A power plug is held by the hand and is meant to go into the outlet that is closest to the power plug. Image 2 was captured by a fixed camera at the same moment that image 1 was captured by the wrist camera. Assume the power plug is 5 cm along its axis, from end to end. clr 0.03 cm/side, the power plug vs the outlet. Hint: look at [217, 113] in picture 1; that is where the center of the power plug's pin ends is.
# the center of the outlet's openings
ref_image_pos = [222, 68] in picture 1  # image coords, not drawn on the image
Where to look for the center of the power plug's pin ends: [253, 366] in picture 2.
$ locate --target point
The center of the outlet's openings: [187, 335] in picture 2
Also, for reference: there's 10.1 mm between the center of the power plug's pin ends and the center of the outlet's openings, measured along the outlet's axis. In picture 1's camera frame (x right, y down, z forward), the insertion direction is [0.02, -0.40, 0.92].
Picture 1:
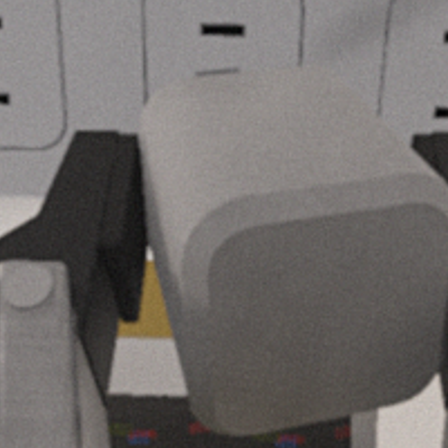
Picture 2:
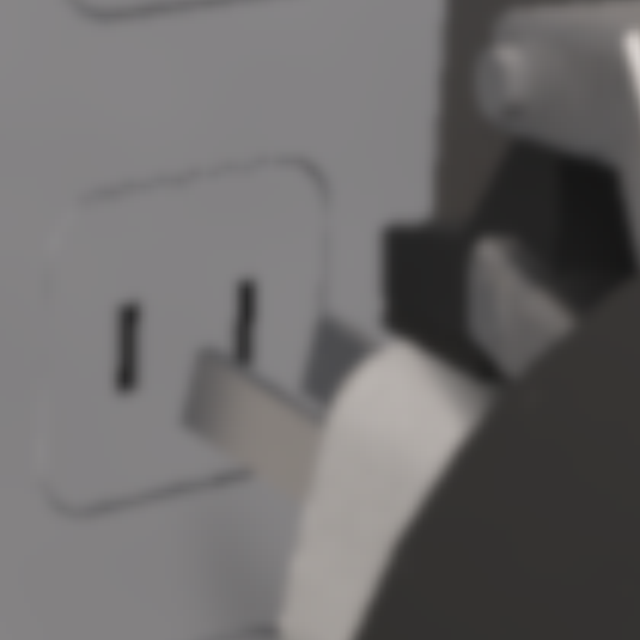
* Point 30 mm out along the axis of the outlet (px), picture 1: [210, 153]
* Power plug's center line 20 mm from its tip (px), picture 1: [251, 175]
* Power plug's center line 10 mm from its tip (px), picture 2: [348, 427]
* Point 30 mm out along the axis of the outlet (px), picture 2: [489, 416]
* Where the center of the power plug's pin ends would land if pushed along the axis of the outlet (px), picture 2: [155, 339]
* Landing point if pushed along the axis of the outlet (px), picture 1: [220, 88]

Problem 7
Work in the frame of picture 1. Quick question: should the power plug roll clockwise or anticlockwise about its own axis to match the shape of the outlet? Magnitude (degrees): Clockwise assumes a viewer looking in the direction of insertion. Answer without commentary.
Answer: 2° clockwise

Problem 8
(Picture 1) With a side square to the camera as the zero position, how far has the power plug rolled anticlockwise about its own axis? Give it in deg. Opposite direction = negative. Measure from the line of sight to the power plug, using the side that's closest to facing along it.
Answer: -25

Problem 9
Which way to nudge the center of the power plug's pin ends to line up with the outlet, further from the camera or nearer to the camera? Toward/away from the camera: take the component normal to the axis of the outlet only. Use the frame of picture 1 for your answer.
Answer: Nearer

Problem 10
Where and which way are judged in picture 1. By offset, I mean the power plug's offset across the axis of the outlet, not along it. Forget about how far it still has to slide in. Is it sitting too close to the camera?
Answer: No

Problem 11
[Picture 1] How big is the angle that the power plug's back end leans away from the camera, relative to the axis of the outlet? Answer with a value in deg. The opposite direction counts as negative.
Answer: -2

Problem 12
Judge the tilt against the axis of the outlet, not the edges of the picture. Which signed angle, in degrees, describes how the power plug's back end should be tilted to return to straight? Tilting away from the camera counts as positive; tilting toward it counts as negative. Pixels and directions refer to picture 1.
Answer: +2°

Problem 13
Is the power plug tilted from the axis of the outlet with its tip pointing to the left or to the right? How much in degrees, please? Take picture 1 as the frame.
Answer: 15° left

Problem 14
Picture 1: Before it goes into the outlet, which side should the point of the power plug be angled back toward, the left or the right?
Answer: It should be angled back toward the right.

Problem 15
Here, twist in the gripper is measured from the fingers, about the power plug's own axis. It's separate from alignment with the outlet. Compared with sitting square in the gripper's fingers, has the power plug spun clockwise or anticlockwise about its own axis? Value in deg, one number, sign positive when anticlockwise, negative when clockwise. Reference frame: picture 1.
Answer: 0
